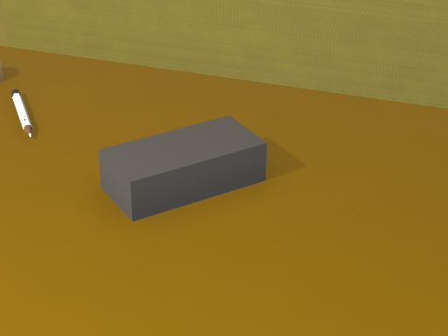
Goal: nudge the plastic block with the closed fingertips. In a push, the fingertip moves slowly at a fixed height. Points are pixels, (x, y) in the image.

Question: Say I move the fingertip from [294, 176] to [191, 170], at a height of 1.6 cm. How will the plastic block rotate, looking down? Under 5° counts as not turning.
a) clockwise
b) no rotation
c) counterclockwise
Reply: c
